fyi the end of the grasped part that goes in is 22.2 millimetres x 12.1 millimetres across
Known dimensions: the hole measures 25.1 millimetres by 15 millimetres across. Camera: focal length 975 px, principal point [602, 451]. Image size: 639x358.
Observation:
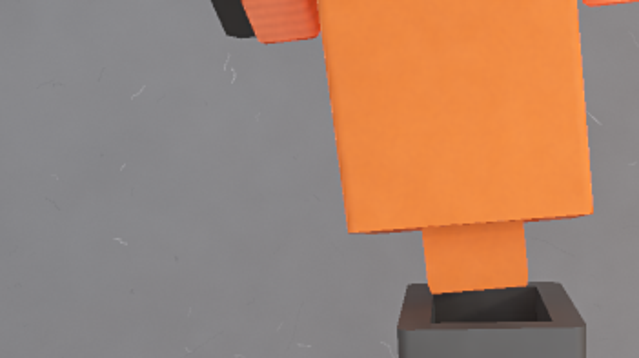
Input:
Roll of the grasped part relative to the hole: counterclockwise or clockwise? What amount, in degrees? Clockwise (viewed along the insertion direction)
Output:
clockwise, 1°
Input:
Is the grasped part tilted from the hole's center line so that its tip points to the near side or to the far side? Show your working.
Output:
If it were straight, the grasped part would be seen about 80° from end-on
It's seen about 87° from end-on
Its back end leans 87 - 80 = 7° to the far side, so its tip points to the near side
Answer: near side
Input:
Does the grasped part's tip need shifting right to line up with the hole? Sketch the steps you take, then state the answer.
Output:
Tip at [479, 285], hole at [488, 303]
Gap along the axis ≈ 2.7 mm
Pushed straight in, it lands at [479, 306]
Its miss has a component of 8.9 px left
Scale that way ≈ 7.52 px/mm
Offset = 8.9 / 7.52 = 1.2 mm
Answer: yes
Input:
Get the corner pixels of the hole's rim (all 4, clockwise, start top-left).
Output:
[433, 287], [536, 286], [552, 321], [430, 323]
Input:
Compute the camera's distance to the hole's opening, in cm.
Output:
13.4 cm
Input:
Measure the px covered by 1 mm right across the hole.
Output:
7.5
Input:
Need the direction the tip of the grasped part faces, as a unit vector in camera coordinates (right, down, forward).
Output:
[0.08, 0.97, 0.22]
